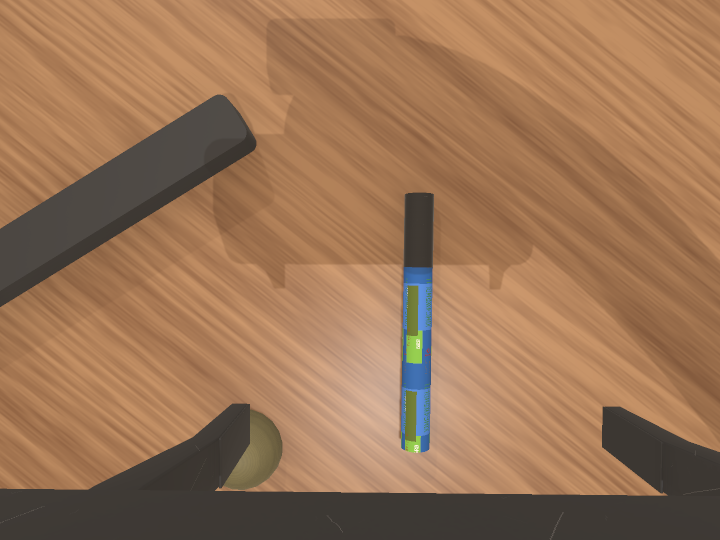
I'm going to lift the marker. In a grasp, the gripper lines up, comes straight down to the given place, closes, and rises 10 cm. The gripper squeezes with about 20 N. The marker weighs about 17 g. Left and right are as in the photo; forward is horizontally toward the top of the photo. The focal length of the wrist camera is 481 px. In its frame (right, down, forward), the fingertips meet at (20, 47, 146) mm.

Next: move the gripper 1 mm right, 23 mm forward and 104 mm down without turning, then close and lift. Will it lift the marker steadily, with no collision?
No

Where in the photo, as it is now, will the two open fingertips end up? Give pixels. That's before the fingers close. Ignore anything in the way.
(300, 312) and (506, 313)
